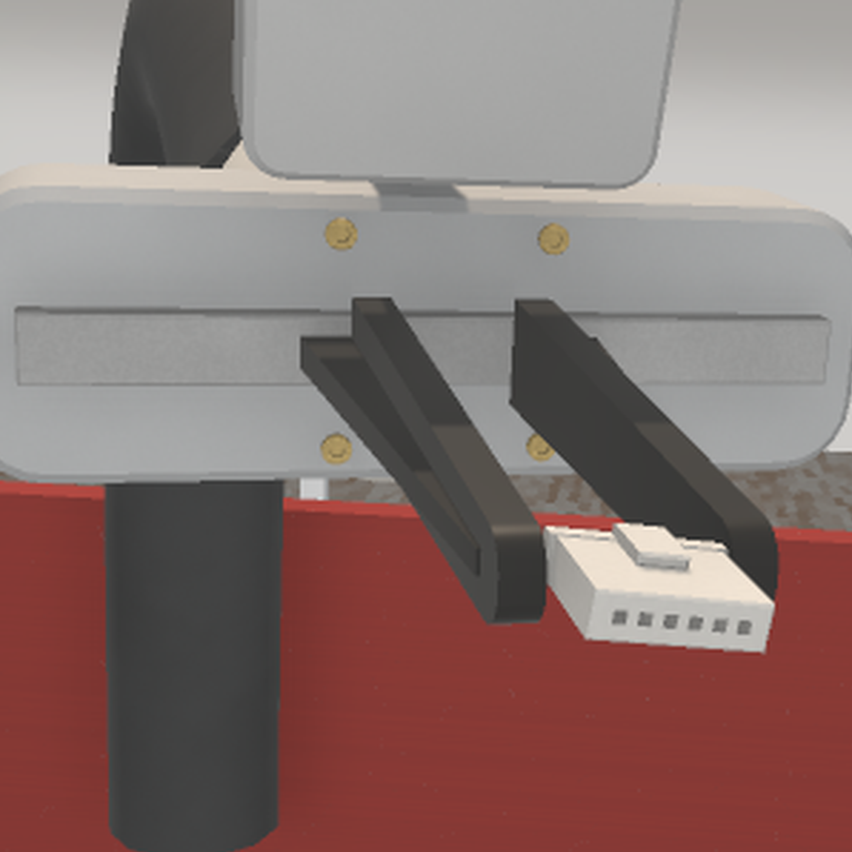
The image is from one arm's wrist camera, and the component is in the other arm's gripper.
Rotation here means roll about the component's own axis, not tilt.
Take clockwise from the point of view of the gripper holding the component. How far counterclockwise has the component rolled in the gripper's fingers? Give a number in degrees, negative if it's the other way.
7.4
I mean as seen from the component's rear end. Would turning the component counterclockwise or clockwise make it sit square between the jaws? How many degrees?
7.4° clockwise
